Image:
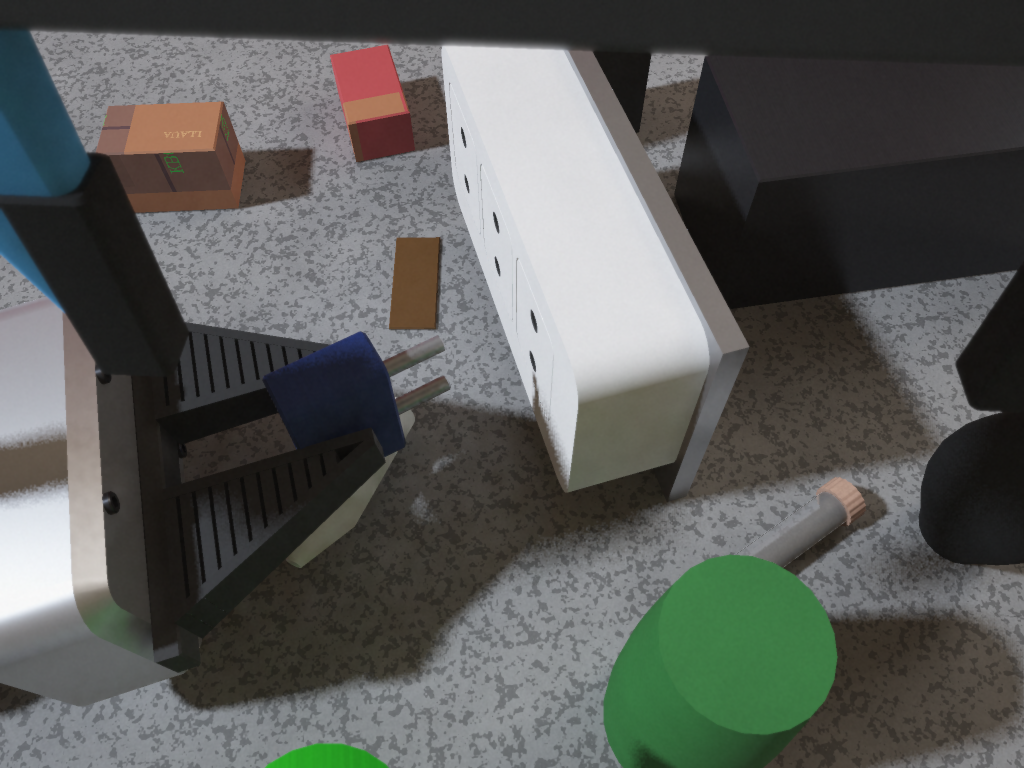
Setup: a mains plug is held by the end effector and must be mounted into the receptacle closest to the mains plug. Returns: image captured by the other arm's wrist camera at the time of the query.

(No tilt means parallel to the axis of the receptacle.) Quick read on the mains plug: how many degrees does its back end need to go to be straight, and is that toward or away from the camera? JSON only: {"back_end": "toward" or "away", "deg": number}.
{"back_end": "away", "deg": 7}
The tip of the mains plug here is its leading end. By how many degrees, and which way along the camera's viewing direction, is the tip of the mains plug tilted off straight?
7° away from the camera
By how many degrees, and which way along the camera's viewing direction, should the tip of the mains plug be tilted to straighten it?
7° toward the camera
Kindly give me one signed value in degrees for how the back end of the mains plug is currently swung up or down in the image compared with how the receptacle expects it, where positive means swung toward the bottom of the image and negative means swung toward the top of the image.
+12°
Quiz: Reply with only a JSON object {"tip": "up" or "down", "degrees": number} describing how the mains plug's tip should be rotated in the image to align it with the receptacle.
{"tip": "down", "degrees": 12}
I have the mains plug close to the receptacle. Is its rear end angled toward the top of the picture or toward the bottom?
Bottom
